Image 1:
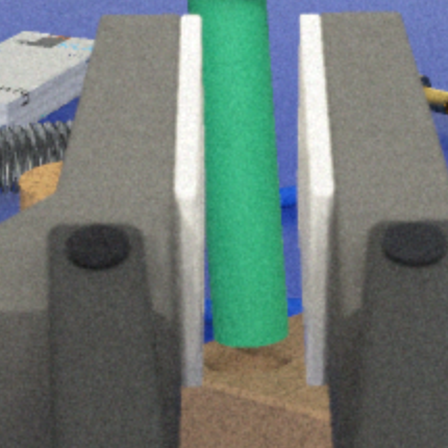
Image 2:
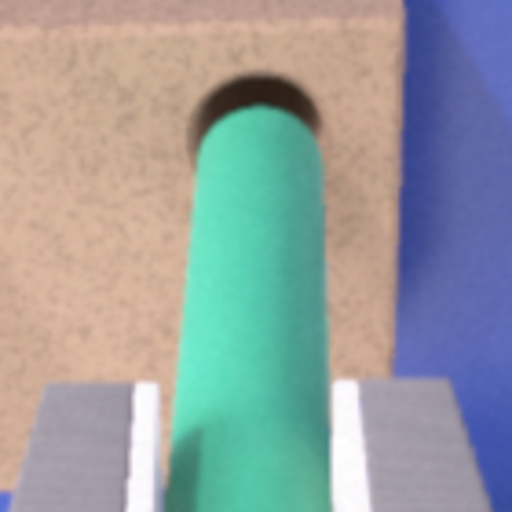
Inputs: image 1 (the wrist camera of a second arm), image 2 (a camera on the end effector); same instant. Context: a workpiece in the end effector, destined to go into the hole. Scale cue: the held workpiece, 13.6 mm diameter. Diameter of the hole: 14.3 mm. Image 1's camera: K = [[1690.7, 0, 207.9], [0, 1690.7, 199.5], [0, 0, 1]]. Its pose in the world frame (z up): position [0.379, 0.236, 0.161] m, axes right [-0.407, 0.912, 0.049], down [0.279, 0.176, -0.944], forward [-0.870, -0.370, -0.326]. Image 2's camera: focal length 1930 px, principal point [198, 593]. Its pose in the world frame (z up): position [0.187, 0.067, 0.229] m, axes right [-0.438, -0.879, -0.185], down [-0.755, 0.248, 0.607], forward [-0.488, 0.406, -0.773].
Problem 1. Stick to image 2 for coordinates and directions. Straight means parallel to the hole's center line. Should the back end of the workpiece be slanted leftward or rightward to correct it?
It should be slanted rightward.
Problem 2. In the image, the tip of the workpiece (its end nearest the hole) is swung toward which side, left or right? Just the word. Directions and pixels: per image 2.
right
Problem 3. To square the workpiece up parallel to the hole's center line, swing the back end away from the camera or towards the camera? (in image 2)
away
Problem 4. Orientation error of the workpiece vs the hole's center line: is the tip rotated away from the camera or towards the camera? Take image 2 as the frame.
away
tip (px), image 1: [251, 334]
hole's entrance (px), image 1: [248, 360]
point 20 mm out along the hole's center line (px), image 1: [240, 252]
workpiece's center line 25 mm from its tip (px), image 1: [241, 200]
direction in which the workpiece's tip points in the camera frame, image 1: [0.08, 0.97, 0.24]
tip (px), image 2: [260, 168]
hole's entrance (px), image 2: [259, 140]
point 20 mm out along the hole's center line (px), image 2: [262, 224]
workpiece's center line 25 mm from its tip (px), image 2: [256, 272]
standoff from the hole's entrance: 4.4 mm
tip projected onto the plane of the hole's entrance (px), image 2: [259, 150]
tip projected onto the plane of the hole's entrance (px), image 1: [253, 358]
